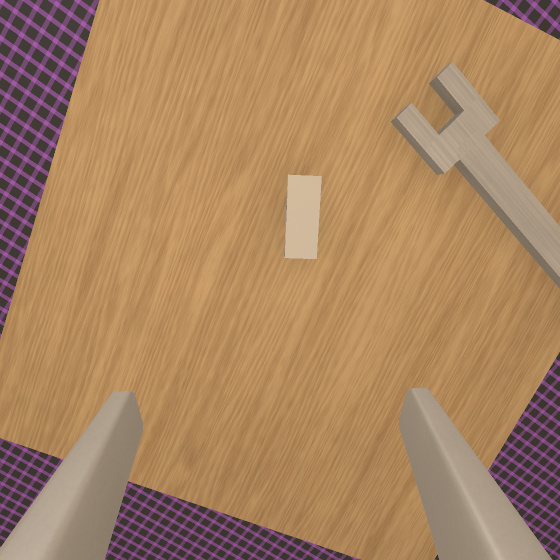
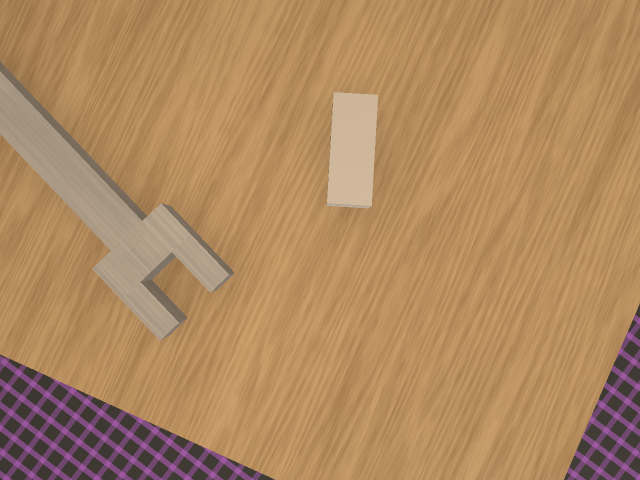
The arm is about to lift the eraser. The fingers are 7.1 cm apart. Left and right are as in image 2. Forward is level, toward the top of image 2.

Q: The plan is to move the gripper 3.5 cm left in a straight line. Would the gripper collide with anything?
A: No
